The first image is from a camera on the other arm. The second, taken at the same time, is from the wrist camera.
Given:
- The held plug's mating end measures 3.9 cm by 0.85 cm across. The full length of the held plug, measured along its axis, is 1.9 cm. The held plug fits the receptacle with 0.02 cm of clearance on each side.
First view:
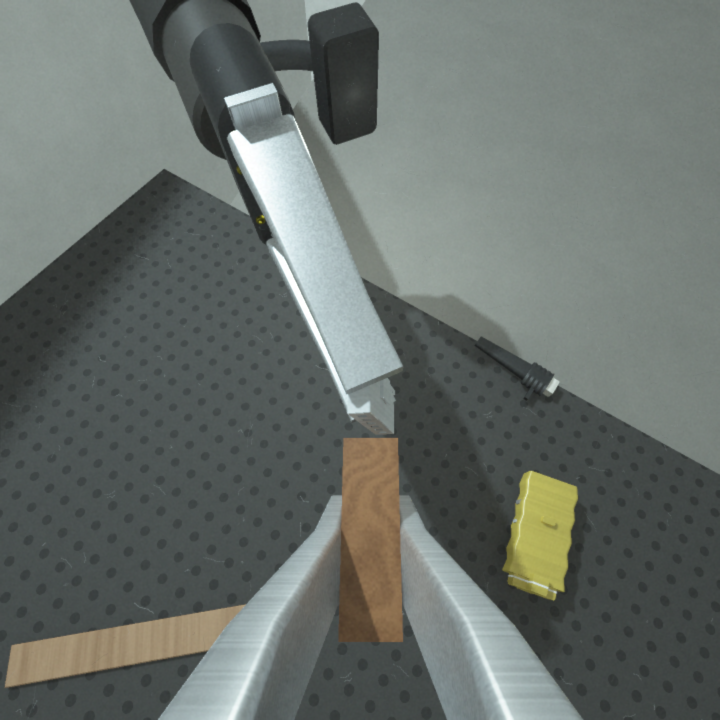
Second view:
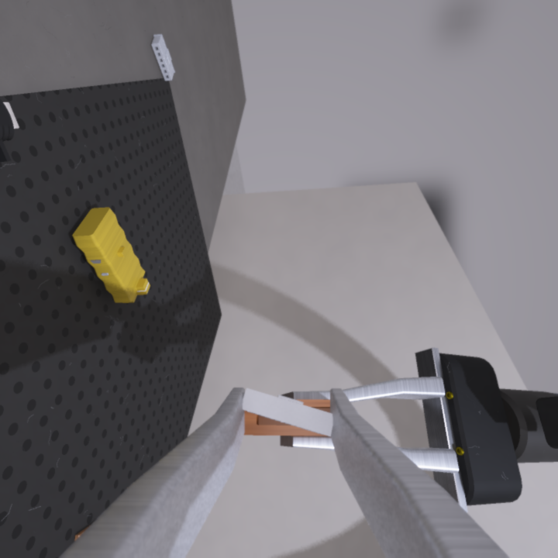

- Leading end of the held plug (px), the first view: (373, 425)
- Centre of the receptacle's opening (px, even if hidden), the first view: (372, 452)
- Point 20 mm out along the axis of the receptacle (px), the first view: (372, 400)
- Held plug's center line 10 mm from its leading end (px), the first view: (373, 399)
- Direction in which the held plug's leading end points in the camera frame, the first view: [0.00, 0.93, -0.35]
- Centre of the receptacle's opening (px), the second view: (294, 415)
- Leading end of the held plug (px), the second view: (287, 414)
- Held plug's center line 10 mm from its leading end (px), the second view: (287, 412)
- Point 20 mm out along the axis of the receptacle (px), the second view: (293, 413)
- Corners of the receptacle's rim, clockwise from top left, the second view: (257, 406), (332, 406), (333, 425), (256, 425)
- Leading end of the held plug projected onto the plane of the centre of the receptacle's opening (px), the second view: (288, 415)
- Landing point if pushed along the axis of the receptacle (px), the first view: (373, 454)
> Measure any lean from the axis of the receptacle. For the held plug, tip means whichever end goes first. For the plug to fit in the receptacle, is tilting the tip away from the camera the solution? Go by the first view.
No
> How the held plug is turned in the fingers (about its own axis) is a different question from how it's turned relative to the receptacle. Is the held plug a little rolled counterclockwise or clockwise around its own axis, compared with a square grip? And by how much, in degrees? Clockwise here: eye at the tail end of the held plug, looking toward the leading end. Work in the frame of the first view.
Clockwise, 15°
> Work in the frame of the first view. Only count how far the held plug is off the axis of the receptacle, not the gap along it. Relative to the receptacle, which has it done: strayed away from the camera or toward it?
away
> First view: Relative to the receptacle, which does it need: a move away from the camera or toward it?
toward
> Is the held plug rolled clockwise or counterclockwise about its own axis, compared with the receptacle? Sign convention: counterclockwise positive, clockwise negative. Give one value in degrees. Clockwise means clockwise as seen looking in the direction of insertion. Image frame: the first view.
-15
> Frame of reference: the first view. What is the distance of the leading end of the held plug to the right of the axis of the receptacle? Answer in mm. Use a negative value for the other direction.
0.3
